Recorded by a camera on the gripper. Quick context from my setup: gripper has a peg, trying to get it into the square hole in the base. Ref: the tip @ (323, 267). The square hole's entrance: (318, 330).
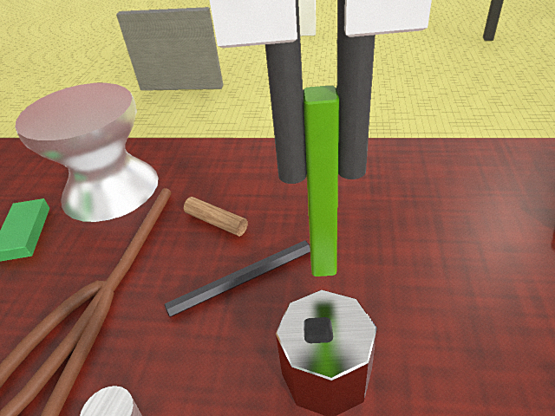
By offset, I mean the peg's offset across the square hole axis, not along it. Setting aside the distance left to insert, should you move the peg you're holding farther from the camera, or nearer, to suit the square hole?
Nearer
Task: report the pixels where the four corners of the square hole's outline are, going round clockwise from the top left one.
(302, 318), (330, 316), (333, 342), (304, 343)
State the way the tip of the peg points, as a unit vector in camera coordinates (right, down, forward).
[0.08, 0.74, 0.67]
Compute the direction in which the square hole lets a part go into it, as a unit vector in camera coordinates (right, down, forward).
[0.08, 0.74, 0.67]
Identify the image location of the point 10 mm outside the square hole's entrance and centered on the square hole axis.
(317, 315)
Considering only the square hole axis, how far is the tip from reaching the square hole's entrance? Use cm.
1.43 cm
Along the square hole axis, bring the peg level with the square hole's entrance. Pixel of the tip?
(323, 289)
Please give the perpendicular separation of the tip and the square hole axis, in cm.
1.92 cm
